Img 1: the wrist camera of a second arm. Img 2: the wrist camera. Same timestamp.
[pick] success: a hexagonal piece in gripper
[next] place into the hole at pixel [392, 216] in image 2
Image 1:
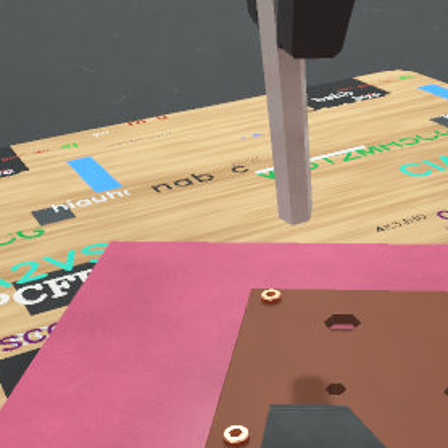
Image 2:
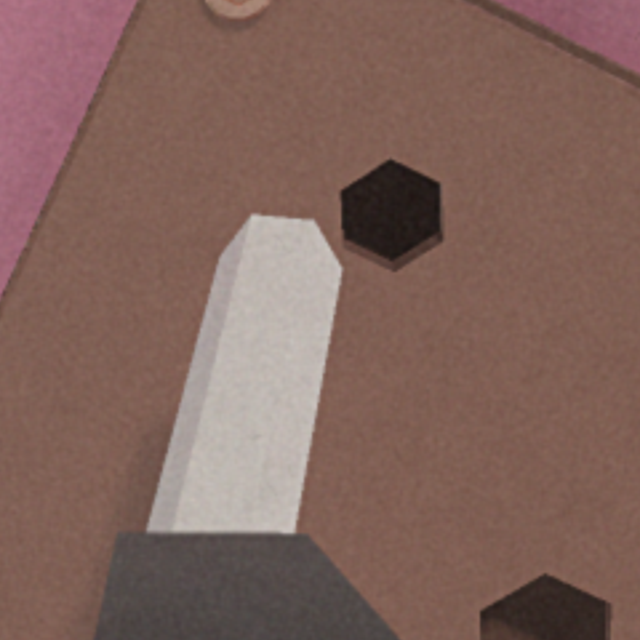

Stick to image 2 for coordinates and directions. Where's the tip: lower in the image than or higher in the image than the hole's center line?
higher
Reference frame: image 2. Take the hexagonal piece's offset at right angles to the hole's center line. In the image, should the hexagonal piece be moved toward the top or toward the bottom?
Bottom
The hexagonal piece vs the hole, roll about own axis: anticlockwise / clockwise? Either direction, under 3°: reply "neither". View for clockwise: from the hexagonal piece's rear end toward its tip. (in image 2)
anticlockwise
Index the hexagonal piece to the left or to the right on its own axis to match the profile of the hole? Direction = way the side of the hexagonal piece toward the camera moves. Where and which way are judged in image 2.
right
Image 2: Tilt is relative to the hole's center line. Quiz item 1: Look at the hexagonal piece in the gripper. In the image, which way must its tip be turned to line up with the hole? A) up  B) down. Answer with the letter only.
B
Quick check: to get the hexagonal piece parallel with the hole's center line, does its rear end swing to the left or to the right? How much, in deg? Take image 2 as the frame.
8° right
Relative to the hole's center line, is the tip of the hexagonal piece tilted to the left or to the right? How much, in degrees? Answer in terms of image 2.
8° right
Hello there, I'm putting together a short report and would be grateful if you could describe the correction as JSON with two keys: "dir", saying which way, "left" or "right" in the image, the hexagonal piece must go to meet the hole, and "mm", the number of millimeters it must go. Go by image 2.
{"dir": "right", "mm": 8.4}
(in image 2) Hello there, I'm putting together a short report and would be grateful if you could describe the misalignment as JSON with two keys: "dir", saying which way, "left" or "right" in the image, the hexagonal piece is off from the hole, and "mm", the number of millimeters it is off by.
{"dir": "left", "mm": 8.4}
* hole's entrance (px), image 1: (342, 322)
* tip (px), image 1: (295, 213)
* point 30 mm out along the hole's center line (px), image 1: (341, 192)
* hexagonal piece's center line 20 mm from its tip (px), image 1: (289, 129)
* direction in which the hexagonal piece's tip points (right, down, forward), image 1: [0.05, 0.54, 0.84]
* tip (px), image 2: (280, 262)
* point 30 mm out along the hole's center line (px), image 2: (428, 352)
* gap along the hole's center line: 25.7 mm
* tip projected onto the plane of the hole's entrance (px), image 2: (275, 160)
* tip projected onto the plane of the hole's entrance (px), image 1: (300, 322)
